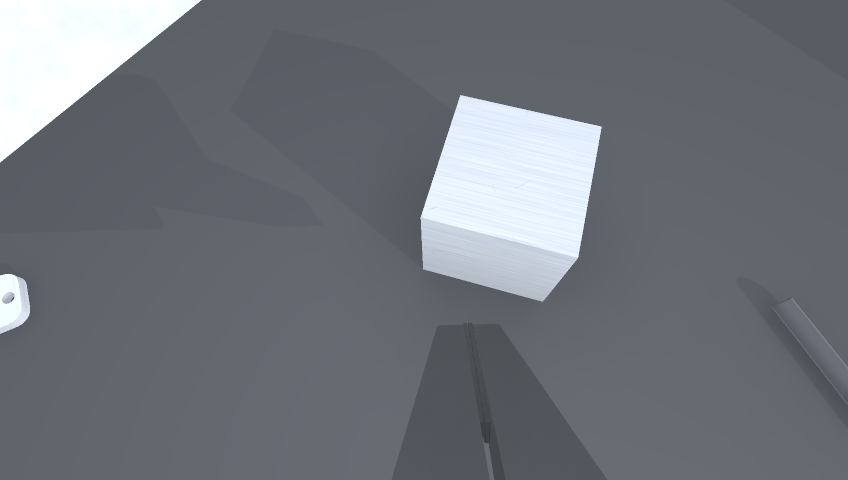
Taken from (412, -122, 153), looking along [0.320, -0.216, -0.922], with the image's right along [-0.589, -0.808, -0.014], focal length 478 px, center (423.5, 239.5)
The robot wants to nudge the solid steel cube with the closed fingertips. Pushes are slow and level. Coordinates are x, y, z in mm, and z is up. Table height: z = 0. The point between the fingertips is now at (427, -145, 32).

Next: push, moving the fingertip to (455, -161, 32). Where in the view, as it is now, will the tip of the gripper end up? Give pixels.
(454, 219)

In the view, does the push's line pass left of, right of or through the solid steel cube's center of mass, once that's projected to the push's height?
Left of it

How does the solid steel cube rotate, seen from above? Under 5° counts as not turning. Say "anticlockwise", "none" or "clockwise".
clockwise
